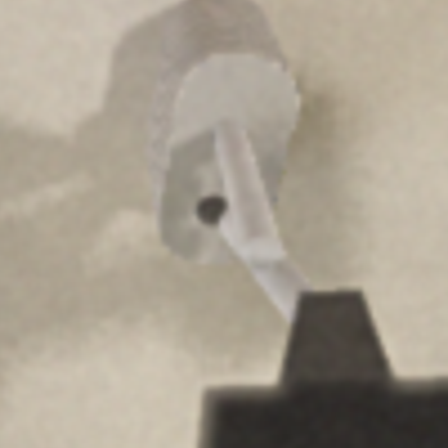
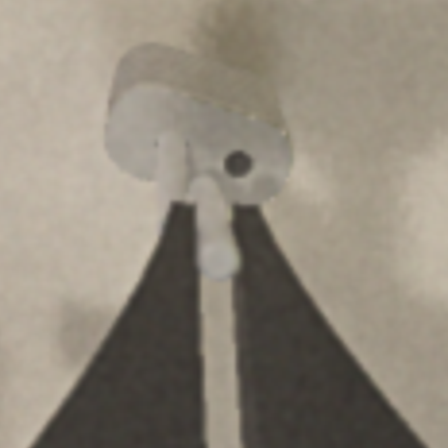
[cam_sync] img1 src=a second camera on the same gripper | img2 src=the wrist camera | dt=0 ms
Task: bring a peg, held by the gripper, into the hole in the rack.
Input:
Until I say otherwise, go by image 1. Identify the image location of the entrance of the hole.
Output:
[213, 210]
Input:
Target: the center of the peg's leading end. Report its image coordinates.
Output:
[234, 220]
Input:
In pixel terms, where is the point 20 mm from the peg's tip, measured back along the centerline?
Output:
[291, 292]
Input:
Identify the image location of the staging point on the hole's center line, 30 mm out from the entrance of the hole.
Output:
[238, 322]
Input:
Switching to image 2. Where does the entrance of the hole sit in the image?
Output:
[238, 164]
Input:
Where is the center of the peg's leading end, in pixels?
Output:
[203, 189]
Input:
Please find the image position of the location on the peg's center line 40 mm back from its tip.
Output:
[216, 249]
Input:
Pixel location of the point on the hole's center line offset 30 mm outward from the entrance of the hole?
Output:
[250, 241]
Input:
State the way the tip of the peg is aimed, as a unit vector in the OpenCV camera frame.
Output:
[0.00, -0.21, 0.98]
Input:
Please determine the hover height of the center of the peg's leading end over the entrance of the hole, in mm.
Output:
16 mm
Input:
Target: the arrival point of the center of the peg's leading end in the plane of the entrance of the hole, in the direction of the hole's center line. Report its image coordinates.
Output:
[200, 153]
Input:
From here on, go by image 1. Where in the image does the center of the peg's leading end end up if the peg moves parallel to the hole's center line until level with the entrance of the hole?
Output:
[221, 168]
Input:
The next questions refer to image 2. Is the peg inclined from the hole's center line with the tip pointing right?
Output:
No
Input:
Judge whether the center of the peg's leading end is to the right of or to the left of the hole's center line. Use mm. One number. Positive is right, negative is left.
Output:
-6
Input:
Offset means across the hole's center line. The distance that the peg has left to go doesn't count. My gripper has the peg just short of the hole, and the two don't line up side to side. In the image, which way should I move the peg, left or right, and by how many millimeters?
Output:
Right, 6 mm
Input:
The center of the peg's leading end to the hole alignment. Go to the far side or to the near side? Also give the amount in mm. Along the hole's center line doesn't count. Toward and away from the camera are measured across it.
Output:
Far side, 3 mm
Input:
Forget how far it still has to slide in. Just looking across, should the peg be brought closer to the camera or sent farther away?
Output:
farther away
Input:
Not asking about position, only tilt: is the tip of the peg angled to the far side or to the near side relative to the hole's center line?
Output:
Far side
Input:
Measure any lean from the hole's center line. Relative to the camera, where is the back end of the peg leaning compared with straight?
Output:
Toward the camera
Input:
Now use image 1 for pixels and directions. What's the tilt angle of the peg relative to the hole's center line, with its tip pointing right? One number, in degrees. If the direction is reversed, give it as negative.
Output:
-13
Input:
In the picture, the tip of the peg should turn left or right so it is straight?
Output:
right
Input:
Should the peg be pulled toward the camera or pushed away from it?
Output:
pushed
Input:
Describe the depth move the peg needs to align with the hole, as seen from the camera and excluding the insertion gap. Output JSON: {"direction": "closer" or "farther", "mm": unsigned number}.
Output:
{"direction": "farther", "mm": 6}
